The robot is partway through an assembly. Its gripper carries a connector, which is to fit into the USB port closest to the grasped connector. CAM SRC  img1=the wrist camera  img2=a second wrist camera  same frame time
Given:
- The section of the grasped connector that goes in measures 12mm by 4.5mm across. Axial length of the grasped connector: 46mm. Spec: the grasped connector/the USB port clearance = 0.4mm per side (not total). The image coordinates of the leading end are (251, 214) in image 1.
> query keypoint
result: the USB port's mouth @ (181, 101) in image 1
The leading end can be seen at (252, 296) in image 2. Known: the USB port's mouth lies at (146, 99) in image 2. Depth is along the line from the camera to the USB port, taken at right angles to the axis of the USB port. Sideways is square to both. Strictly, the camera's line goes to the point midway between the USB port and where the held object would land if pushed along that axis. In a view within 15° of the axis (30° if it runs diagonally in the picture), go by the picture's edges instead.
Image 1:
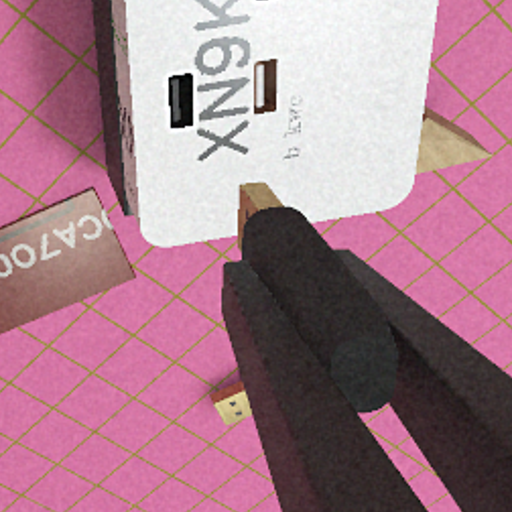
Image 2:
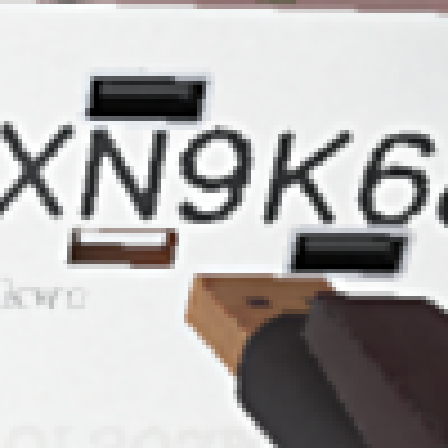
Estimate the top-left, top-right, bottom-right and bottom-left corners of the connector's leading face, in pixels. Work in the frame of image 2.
(191, 272), (323, 273), (312, 320), (181, 320)
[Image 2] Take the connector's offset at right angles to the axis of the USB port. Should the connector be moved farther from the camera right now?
Yes
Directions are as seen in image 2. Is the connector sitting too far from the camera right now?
No
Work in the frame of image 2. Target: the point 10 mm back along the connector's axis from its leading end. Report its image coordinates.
(306, 351)
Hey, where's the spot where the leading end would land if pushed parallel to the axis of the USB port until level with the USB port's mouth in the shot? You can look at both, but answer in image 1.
(179, 105)
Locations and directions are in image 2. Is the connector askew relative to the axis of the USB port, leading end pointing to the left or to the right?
Left
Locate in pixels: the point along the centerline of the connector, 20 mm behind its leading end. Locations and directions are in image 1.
(289, 270)
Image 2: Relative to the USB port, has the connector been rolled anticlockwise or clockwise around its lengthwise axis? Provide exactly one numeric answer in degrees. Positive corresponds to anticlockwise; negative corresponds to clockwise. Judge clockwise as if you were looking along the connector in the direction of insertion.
-3
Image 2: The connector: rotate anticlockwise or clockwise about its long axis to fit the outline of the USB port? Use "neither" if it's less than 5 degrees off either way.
neither
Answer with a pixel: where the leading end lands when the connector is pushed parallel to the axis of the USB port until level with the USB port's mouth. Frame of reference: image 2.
(137, 95)
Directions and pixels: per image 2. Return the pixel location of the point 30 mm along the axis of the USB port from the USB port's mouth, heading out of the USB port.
(218, 224)
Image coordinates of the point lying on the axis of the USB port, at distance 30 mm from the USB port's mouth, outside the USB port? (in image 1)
(226, 168)
